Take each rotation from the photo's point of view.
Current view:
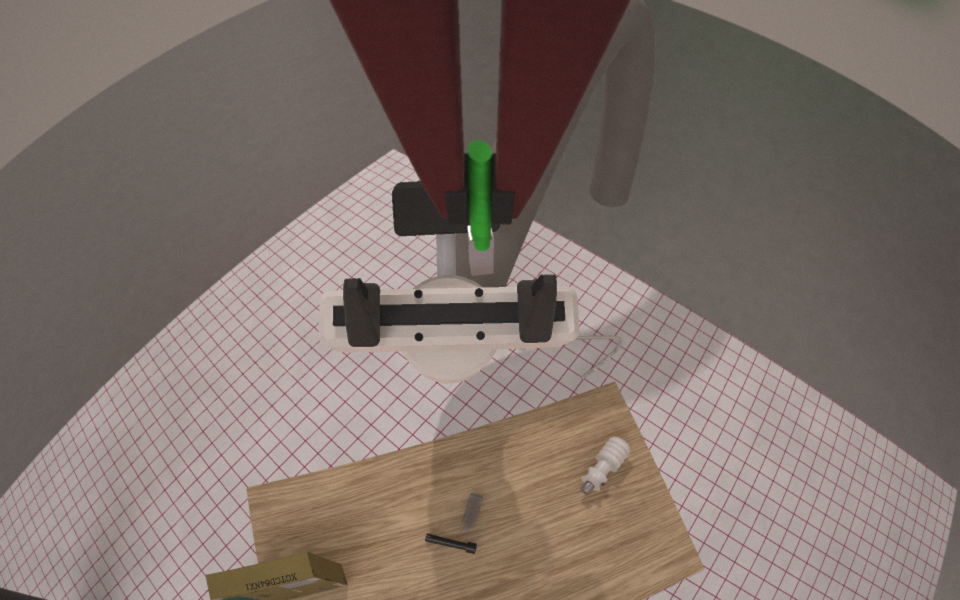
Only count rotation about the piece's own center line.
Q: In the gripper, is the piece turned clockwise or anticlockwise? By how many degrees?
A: anticlockwise, 8 degrees
